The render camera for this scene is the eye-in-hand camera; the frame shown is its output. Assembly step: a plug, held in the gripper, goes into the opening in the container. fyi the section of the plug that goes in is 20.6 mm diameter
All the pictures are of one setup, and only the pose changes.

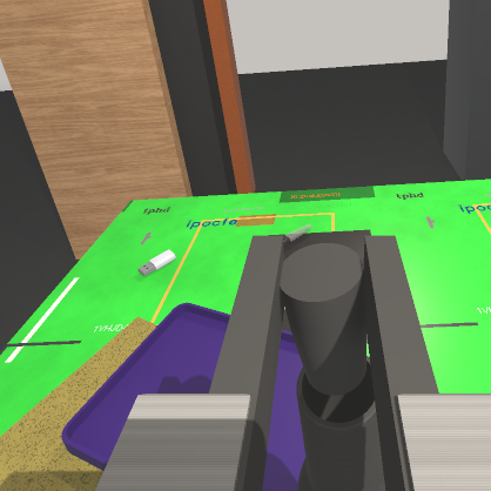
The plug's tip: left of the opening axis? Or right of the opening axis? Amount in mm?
0.5 mm left
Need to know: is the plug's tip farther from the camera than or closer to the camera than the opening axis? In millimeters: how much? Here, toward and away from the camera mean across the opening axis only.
3.0 mm farther
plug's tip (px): (336,365)
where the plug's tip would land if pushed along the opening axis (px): (336,373)

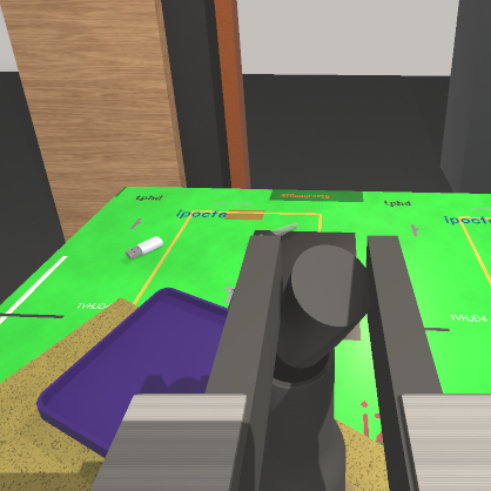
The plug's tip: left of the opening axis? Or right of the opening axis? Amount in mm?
1.4 mm right
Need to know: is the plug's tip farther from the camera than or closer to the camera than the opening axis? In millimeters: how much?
1.3 mm farther
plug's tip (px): (299,337)
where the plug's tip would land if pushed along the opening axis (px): (299,346)

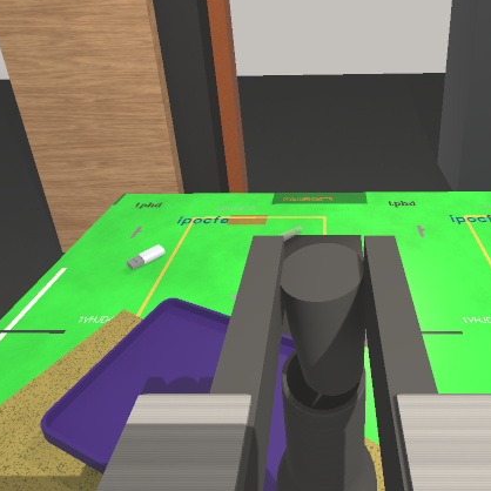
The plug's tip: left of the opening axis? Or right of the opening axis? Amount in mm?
2.8 mm right
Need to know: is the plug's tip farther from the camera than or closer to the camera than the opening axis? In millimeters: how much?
0.1 mm farther
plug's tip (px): (333,366)
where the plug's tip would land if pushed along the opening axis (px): (333,372)

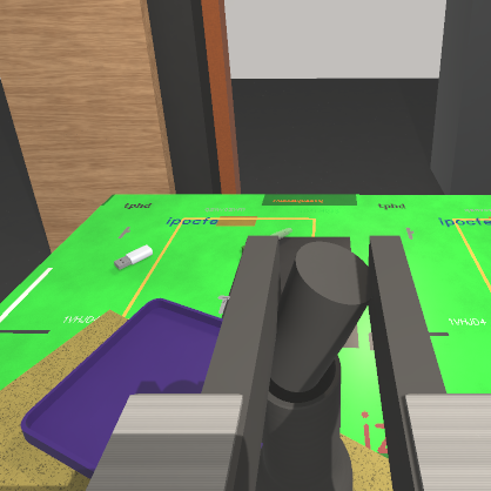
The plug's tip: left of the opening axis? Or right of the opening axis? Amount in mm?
1.6 mm left
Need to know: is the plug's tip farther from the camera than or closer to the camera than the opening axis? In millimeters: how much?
0.9 mm closer
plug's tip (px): (293,362)
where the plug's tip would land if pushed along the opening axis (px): (293,370)
